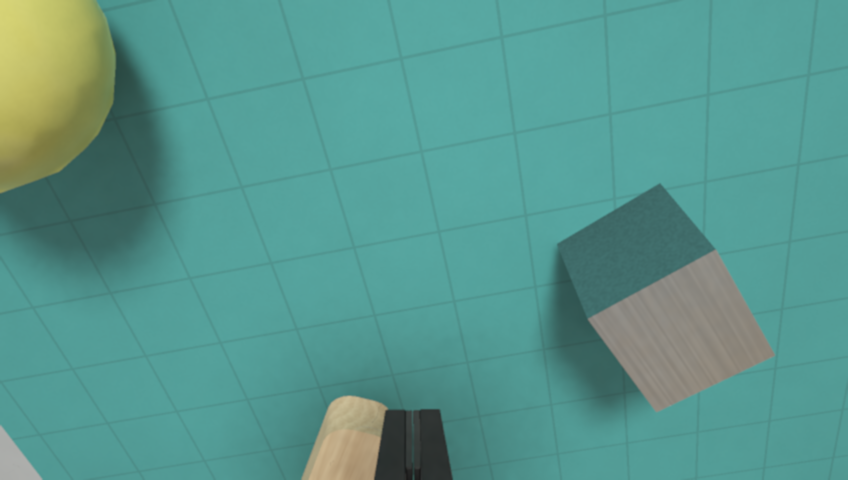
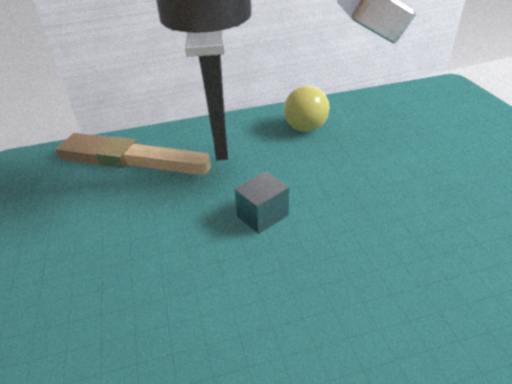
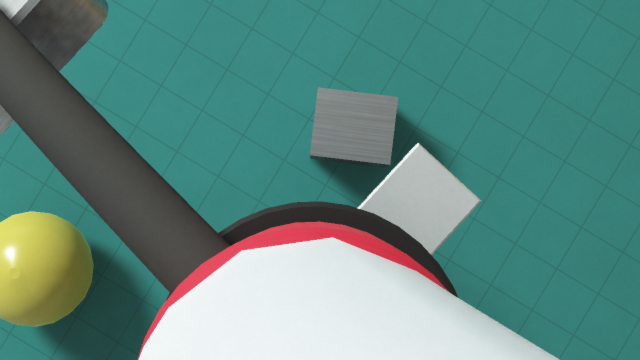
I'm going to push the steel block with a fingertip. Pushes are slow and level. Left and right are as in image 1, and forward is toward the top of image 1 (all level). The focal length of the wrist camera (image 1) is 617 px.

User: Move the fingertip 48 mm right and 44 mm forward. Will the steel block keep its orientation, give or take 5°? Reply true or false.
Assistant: false

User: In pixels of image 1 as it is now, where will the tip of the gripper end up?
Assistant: (650, 265)

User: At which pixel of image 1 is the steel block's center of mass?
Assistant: (658, 295)
